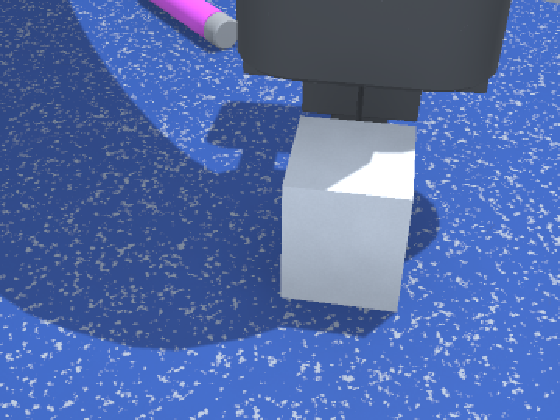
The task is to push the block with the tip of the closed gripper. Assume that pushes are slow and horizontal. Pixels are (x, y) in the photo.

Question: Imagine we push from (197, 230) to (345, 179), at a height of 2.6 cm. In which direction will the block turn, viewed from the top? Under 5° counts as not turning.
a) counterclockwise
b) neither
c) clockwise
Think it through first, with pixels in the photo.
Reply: In the photo, it goes mostly right.
The center of mass is at (347, 212).
The push's line passes above the center of mass.
Pushing right, above the center of mass, turns it clockwise.
Answer: c
